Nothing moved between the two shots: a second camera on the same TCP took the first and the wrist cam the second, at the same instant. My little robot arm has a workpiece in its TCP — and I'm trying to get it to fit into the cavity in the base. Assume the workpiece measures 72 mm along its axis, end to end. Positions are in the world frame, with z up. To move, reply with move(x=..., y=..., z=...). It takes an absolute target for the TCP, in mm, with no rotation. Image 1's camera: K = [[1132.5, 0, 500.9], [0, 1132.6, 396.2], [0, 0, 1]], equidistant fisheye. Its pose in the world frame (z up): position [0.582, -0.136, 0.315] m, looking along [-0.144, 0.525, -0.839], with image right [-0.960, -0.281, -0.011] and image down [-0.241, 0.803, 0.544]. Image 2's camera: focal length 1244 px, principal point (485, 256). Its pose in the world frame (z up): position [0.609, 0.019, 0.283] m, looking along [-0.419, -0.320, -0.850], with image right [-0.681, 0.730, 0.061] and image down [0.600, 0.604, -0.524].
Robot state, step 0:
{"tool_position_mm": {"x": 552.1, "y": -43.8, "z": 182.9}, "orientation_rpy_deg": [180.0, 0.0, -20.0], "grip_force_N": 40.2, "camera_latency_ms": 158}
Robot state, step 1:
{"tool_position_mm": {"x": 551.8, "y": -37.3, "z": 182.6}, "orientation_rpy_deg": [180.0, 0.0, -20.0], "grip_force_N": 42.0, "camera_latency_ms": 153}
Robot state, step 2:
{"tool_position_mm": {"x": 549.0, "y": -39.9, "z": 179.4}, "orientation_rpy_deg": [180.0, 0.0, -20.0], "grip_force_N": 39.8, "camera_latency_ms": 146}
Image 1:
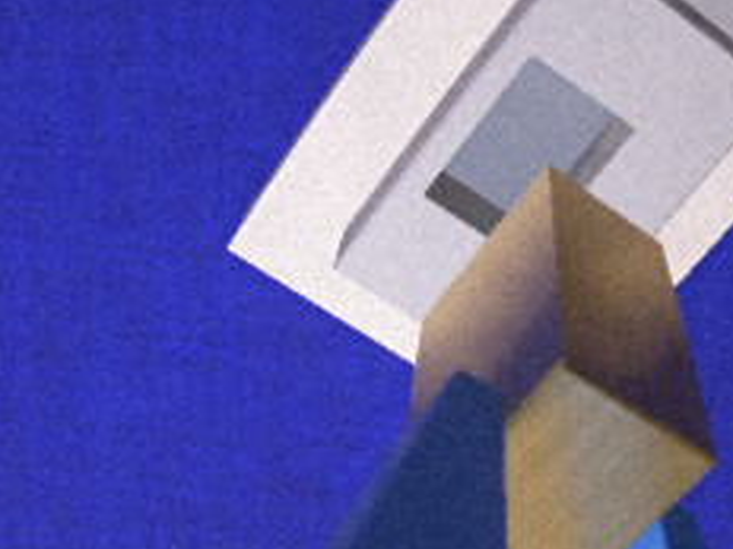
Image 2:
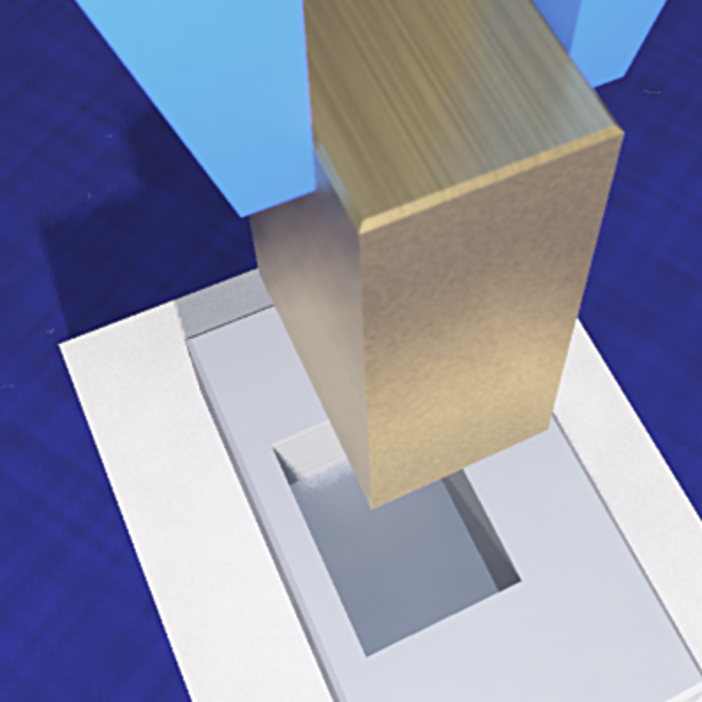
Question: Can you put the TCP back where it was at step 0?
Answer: move(x=552.1, y=-43.8, z=182.9)
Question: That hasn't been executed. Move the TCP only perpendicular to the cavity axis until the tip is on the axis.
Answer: move(x=550.7, y=-39.7, z=179.4)
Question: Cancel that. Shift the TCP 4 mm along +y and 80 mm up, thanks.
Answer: move(x=549.0, y=-35.9, z=259.4)
